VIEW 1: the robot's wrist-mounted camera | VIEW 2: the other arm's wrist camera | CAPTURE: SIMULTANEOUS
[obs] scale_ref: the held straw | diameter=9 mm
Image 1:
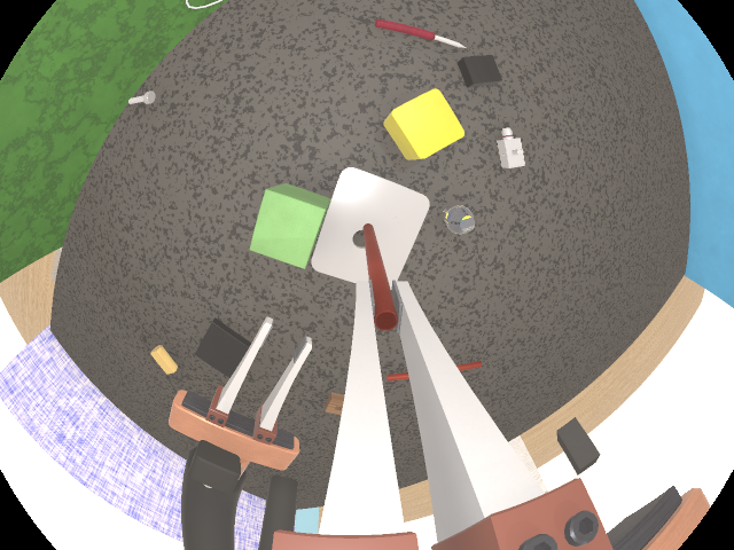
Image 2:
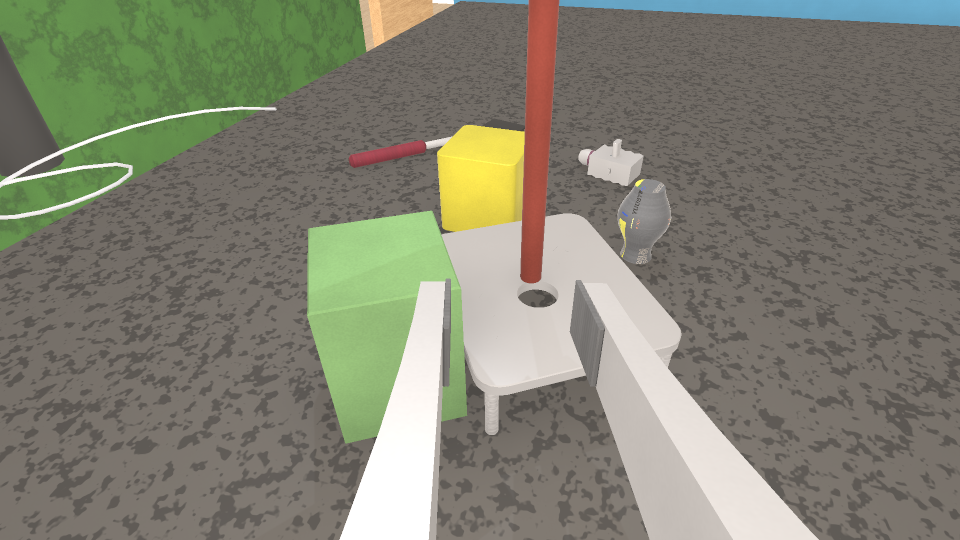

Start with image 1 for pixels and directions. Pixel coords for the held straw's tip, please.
[368, 228]
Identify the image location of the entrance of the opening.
[362, 239]
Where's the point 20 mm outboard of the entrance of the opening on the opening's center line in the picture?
[363, 246]
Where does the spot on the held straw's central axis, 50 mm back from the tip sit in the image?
[371, 246]
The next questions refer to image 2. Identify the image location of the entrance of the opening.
[537, 293]
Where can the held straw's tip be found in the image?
[530, 276]
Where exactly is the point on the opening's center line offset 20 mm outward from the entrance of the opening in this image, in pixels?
[540, 253]
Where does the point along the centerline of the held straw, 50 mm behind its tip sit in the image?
[535, 170]
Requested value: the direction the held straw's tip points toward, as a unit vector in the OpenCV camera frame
[0.02, 0.78, 0.63]
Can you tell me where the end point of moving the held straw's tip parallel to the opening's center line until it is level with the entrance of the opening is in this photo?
[530, 277]
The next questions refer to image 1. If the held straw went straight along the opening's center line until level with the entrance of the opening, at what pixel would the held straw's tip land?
[368, 228]
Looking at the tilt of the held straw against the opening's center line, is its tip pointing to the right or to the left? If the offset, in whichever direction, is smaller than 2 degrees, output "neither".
neither
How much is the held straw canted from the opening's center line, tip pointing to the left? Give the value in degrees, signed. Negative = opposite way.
-1
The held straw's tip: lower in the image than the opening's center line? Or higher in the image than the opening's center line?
higher
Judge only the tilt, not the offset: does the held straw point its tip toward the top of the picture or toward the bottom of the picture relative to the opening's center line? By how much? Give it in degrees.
up, 1 degree
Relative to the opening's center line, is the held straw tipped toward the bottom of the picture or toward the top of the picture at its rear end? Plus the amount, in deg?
down, 1 degree
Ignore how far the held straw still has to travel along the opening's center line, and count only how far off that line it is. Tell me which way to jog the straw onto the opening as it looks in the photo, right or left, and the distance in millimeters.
Left, 4.8 millimeters
